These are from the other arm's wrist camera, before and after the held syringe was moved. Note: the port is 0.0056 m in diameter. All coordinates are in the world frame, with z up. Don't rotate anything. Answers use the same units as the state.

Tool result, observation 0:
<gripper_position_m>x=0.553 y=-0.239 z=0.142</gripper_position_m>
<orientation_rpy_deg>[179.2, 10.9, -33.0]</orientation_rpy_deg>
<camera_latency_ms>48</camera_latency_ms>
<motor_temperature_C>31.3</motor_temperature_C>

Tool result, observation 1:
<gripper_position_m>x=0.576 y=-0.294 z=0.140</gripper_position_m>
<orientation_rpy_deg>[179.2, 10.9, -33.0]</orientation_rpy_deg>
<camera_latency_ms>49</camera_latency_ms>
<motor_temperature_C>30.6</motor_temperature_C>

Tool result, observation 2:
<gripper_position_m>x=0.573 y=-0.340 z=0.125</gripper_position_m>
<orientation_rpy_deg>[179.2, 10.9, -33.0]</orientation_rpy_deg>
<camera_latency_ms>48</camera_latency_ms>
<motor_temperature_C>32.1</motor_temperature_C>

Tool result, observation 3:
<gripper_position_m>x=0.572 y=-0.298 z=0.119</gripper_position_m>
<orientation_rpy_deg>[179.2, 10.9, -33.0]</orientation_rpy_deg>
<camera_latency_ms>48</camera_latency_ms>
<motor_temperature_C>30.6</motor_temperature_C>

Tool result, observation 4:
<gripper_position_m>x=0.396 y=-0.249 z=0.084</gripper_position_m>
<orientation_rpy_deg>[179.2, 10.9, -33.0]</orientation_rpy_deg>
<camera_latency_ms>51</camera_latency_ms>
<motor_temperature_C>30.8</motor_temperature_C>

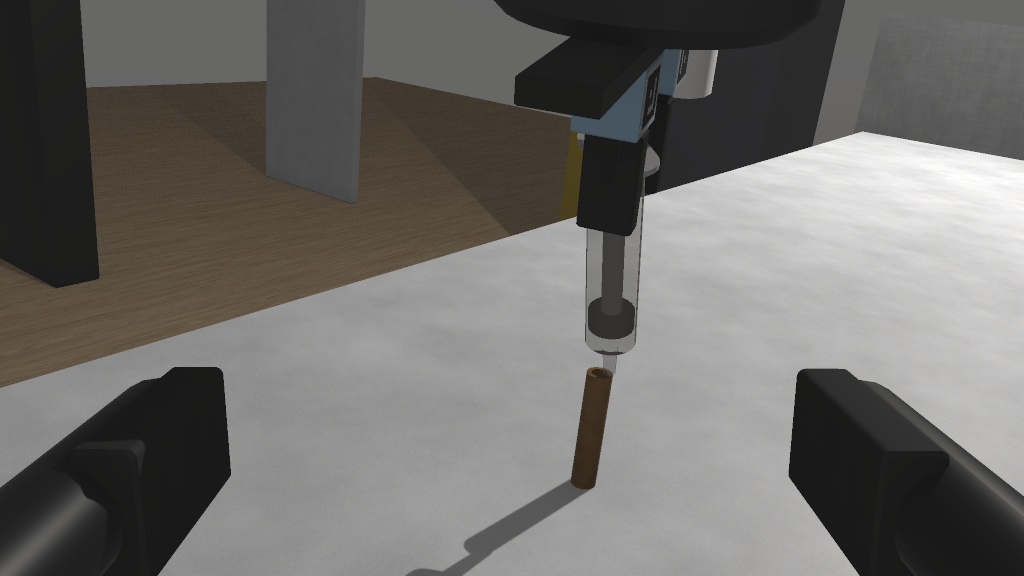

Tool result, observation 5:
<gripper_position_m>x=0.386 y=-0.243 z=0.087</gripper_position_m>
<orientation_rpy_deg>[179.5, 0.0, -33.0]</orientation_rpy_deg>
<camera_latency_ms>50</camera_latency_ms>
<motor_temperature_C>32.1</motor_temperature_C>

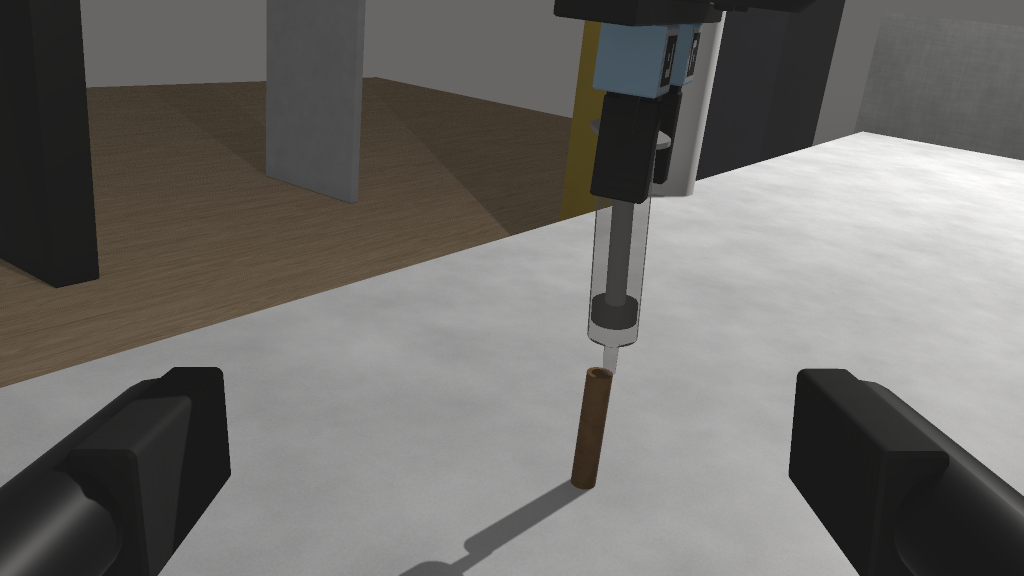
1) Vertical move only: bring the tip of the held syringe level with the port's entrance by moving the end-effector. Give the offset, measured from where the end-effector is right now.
x=0.000 y=0.000 z=-0.001

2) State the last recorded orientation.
[179.5, 0.0, -33.0]

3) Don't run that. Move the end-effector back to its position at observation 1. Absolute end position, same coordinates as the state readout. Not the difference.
x=0.576 y=-0.294 z=0.140

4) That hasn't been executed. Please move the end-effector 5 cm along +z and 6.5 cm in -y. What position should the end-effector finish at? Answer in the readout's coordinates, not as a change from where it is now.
x=0.386 y=-0.308 z=0.137
